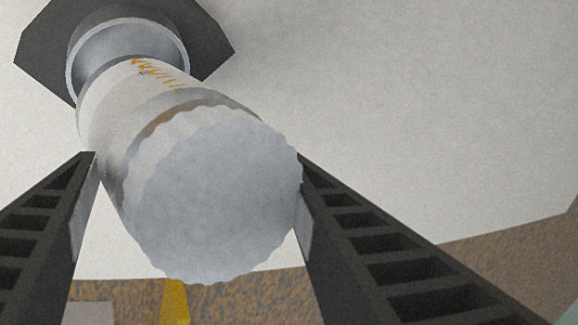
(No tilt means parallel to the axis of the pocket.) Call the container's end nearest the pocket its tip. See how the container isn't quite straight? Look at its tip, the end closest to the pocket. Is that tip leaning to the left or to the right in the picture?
Left
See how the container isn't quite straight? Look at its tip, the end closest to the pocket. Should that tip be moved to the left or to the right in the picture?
Right
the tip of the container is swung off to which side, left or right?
left
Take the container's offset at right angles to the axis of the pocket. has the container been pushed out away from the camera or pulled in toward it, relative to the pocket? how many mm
pushed out away from the camera, 5.4 mm
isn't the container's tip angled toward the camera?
no
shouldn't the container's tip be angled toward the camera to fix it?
yes
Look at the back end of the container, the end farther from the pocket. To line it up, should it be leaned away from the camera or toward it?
Away
